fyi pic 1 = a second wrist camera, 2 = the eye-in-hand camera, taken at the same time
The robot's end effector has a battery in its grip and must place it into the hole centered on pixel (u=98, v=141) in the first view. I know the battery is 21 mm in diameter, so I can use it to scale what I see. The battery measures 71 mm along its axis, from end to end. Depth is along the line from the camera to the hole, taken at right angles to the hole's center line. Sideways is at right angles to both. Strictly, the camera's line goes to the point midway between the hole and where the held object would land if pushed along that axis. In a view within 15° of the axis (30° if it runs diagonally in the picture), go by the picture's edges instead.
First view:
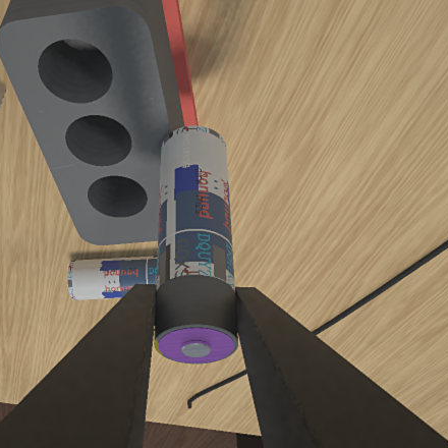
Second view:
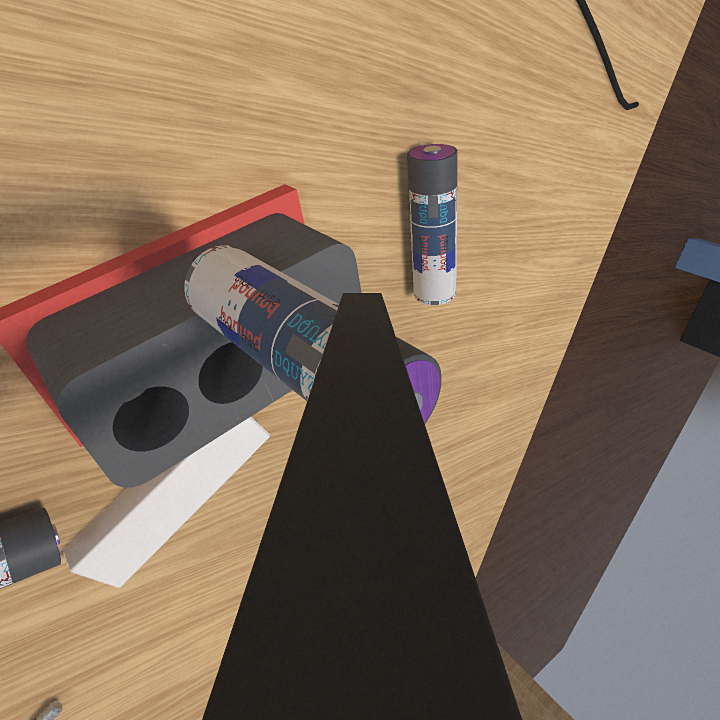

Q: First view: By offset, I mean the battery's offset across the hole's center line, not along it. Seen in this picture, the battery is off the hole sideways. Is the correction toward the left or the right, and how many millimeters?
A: Toward the left, 31 mm

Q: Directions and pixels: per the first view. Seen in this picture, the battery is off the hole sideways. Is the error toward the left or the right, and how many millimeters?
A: Toward the right, 31 mm

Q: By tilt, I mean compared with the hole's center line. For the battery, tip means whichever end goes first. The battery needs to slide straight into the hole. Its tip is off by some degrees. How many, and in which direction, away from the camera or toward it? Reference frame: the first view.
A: 2 degrees, toward the camera.
